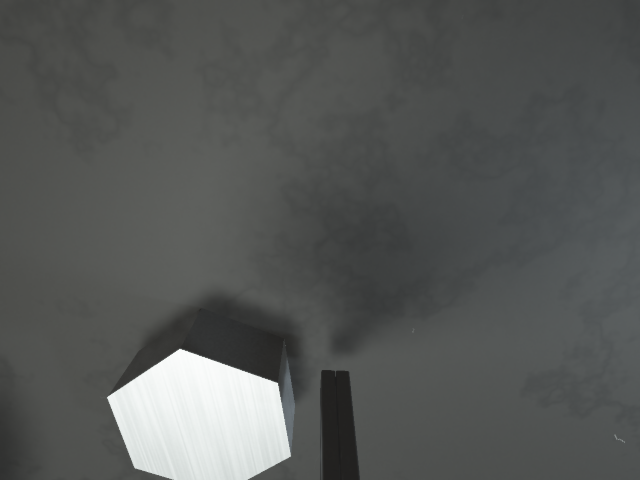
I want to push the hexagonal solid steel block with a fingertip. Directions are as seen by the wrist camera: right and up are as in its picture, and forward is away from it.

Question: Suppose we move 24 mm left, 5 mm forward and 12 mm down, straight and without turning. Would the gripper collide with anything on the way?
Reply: Yes.

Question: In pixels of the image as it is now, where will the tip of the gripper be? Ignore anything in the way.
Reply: (271, 407)

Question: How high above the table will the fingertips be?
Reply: 15 mm
